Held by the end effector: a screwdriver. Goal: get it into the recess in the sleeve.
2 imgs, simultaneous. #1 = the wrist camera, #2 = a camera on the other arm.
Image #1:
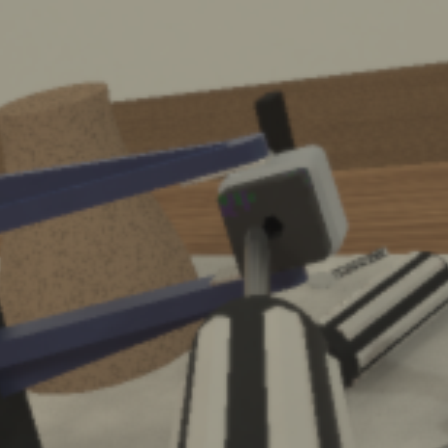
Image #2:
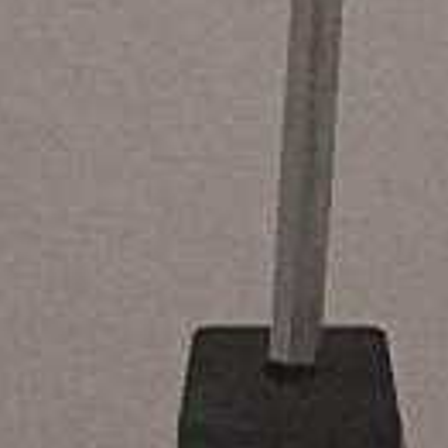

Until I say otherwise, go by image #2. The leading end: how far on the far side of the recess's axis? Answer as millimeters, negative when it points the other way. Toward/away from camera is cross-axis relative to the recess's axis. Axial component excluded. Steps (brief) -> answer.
Image #2: leading end at (294, 361), recess at (289, 371)
Image #1: leading end at (256, 236), recess at (271, 227)
Let g be the gap along the axis, d the offset away from image #2's camera, and s the offset to the right in image #2
s ≈ 0.5 mm
In image #2 it looks 0.8 mm out along the axis: 0.9 g + 0.43 d = 0.8
In image #1 it looks 3.2 mm out along the axis: 0.32 g - 0.72 d + 0.61 s = 3.2
Solving: g = 2.3 mm, d = -3.0 mm
Final answer: -3.0

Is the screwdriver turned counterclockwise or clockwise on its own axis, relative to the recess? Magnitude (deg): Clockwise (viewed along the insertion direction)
Unclear from this view: probably between 30 deg clockwise and 0 deg. I'd look again from closer, or from another side.

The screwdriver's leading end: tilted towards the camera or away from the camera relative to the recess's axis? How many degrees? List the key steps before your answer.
If it were straight, the screwdriver would be seen about 65° from end-on
It's seen about 76° from end-on
Its rear end leans 76 - 65 = 11° away from the camera, so its leading end points towards the camera
Final answer: Towards, 11 deg

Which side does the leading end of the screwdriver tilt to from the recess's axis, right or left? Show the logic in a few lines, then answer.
Leading end at (294, 361)
20 mm back along its center line: (309, 121)
If it were straight, that would be at (294, 128)
The difference has a component of 15.0 px right
At about 11.52 px/mm, that's 15.0 / 11.52 = 1.3 mm
Its rear end leans asin(1.3 / 20) = 4° that way, so its leading end points left
Final answer: Left
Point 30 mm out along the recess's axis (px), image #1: (241, 273)
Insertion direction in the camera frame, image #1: [0.24, -0.02, 0.97]
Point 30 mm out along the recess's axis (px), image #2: (289, 31)
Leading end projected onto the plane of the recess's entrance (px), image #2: (294, 387)
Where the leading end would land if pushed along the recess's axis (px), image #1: (258, 233)

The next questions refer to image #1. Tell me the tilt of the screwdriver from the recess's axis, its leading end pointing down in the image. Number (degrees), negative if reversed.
0
